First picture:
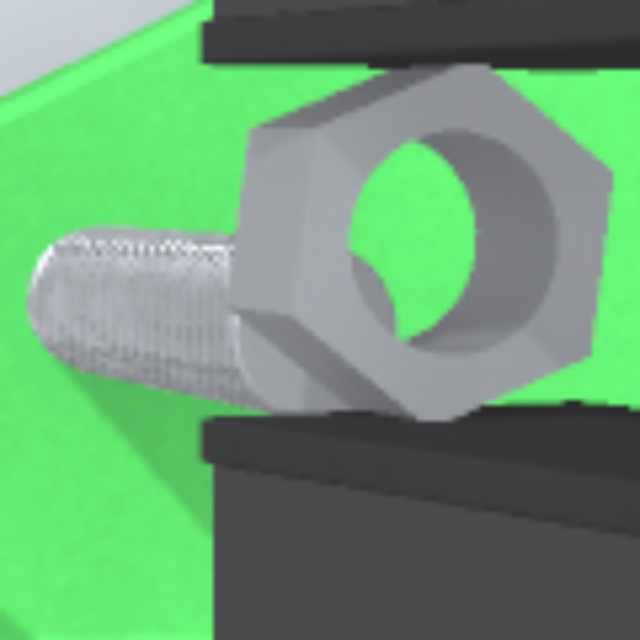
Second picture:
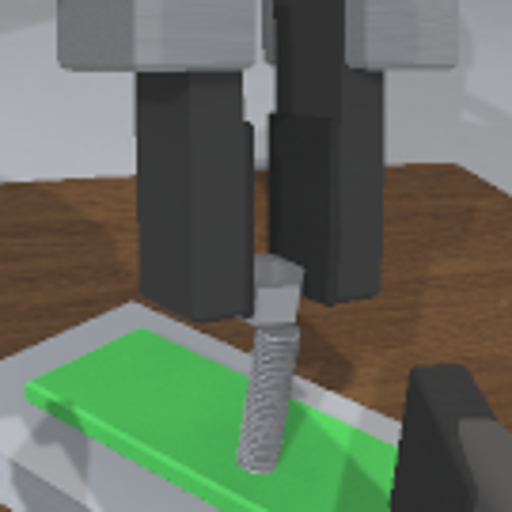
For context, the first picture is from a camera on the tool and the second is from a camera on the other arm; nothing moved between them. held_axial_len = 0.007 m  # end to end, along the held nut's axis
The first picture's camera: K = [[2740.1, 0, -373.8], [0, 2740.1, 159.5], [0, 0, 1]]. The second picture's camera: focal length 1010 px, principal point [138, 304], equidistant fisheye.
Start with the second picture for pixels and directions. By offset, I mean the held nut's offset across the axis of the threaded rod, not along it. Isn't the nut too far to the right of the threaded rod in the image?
No
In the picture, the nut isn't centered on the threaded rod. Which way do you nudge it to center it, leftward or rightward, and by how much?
Rightward, 3.8 mm
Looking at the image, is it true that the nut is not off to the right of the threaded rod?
Yes
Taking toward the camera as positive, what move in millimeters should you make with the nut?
-1.8 mm
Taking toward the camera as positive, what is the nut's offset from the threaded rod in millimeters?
1.8 mm
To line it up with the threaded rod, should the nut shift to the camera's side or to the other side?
the other side
